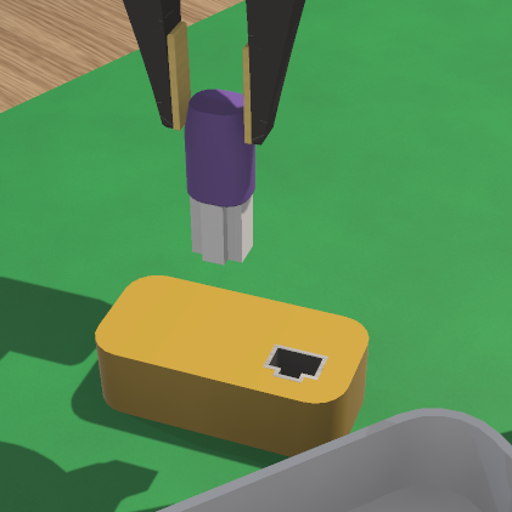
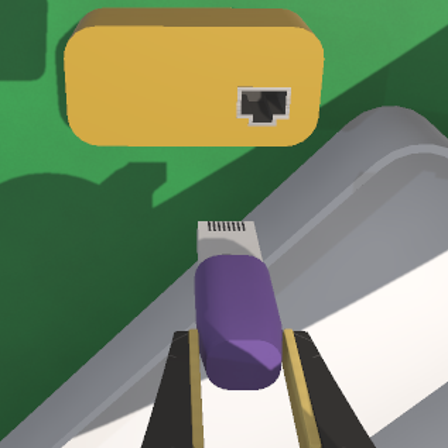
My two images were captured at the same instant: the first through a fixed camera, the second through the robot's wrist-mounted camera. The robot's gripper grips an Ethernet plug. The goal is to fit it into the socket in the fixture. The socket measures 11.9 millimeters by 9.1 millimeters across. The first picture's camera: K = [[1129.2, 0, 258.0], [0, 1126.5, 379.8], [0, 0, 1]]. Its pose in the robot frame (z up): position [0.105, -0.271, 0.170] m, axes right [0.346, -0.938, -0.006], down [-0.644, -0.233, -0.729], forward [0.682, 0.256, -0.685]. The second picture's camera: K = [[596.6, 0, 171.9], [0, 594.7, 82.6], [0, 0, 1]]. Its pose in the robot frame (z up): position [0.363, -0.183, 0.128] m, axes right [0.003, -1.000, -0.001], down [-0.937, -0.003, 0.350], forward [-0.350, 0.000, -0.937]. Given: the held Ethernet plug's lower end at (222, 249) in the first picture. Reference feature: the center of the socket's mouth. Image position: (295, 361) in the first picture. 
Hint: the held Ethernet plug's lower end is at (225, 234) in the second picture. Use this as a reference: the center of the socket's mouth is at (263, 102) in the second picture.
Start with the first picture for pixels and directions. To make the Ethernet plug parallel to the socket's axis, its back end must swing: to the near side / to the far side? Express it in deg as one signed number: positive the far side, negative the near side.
-1.2
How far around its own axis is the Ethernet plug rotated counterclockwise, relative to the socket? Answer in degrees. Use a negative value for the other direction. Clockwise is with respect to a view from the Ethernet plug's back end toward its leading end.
0.2
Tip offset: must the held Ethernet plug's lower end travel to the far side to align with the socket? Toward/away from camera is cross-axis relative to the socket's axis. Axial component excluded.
yes
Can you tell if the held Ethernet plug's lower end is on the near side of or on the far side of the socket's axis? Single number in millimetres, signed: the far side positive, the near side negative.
-8
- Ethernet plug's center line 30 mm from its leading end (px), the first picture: (219, 127)
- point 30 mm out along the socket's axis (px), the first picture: (298, 265)
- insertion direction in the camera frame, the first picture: [0.01, 0.73, 0.68]
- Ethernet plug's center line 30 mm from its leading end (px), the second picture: (239, 338)
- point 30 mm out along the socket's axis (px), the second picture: (283, 155)
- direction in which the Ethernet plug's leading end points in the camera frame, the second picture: [0.00, -0.33, 0.94]
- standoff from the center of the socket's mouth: 40 mm
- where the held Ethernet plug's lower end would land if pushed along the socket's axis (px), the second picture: (212, 147)
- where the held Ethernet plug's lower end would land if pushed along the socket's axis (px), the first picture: (227, 383)
